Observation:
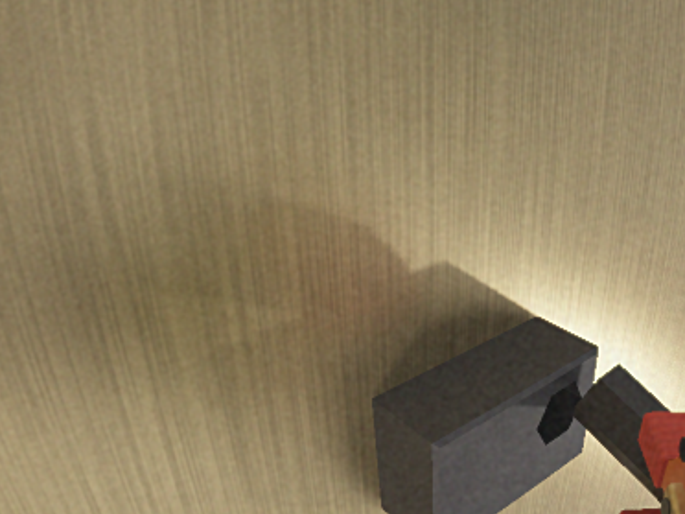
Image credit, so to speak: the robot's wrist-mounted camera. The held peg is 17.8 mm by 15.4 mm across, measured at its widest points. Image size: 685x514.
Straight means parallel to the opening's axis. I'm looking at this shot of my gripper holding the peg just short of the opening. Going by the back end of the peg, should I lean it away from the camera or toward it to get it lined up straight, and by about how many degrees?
Toward the camera, 15°
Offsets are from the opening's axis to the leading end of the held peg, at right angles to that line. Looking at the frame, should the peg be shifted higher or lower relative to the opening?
Lower
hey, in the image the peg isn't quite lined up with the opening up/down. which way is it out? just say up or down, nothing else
up
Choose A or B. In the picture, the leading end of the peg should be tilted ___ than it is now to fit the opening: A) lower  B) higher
A
